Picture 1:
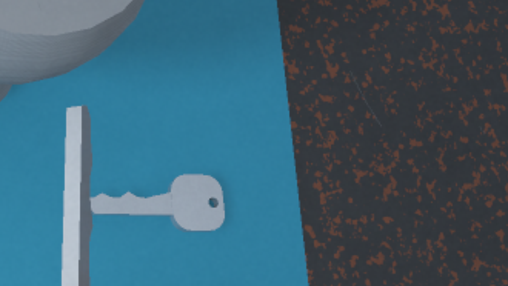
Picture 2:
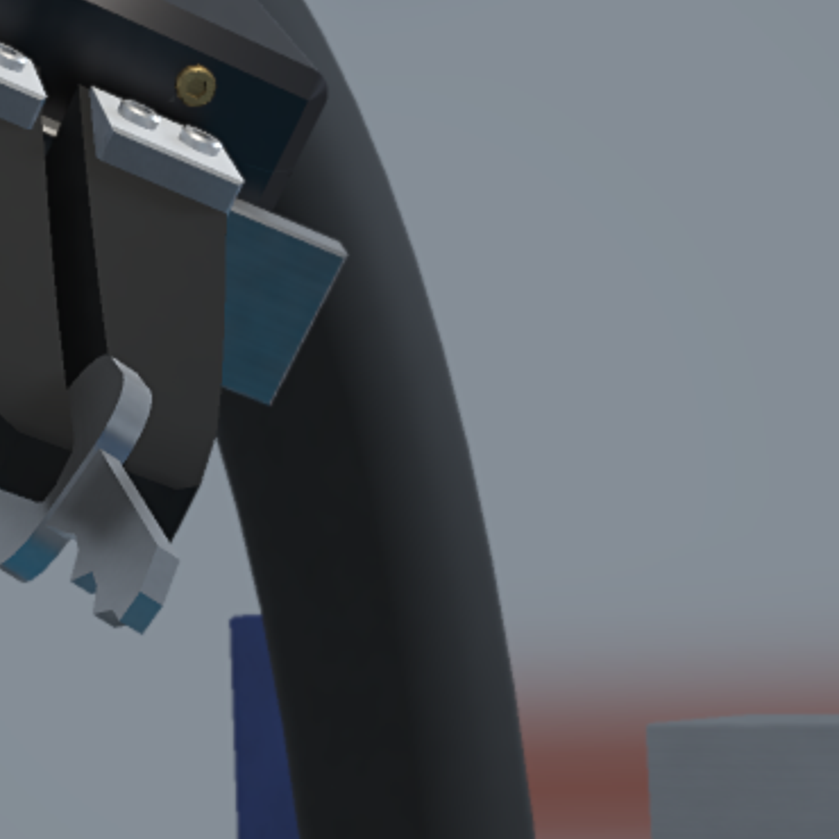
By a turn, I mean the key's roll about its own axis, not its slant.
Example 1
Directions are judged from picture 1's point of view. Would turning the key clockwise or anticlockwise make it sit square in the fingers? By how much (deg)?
Clockwise, 12°
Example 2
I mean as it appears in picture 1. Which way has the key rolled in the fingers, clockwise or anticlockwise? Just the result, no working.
Anticlockwise
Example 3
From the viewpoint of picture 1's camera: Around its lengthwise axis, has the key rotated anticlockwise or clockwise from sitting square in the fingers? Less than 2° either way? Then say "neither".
Anticlockwise
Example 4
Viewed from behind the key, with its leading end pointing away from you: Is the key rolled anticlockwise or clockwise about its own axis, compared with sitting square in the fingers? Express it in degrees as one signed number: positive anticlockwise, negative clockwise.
+12
